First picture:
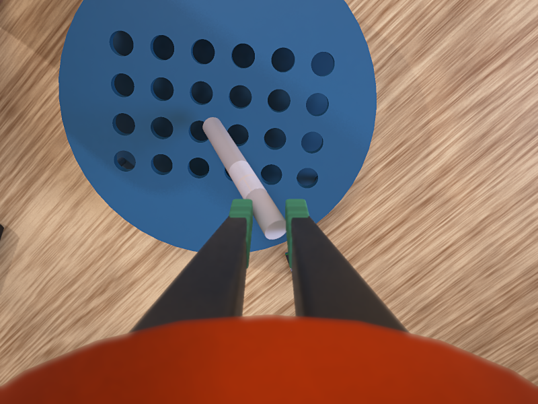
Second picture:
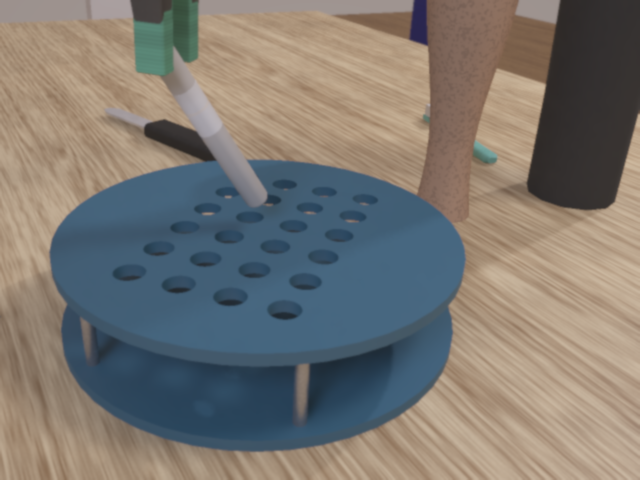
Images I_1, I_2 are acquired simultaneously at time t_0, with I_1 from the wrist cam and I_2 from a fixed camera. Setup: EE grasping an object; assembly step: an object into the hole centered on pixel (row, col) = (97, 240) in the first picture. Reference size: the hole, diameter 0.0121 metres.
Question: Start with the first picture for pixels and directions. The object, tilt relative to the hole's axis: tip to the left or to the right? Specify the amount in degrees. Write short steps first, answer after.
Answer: Tip at (211, 125)
50 mm back along its center line: (247, 183)
If it were straight, that would be at (195, 148)
The difference has a component of 48.6 px to the right
At about 2.42 px/mm, that's 48.6 / 2.42 = 20.1 mm
Its tail end leans asin(20.1 / 50) = 24° that way, so its tip points to the left
Answer: left, 24°
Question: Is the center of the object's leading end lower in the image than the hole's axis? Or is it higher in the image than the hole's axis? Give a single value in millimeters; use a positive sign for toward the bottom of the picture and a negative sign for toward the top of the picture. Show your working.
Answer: Tip at (211, 125), hole at (240, 97)
Gap along the axis ≈ 12.8 mm
Pushed straight in, it lands at (214, 120)
Its miss has a component of 23.4 px toward the bottom of the picture
Scale that way ≈ 1.91 px/mm
Offset = 23.4 / 1.91 = 12.3 mm
Answer: +12.3
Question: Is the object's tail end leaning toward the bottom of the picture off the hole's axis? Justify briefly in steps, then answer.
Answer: Tip at (211, 125)
50 mm back along its center line: (247, 183)
If it were straight, that would be at (195, 148)
The difference has a component of 39.5 px toward the bottom of the picture
At about 2.33 px/mm, that's 39.5 / 2.33 = 17.0 mm
Its tail end leans asin(17.0 / 50) = 20° that way, so its tip points toward the top of the picture
Answer: yes
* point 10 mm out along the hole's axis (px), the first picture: (238, 99)
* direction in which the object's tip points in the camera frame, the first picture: [-0.40, -0.62, 0.67]
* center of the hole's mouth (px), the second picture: (275, 246)
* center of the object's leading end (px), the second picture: (257, 199)
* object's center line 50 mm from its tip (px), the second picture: (197, 108)
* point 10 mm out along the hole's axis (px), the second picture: (275, 224)
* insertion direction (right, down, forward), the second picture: [-0.05, 0.89, 0.46]
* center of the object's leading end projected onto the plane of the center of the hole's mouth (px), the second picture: (257, 227)
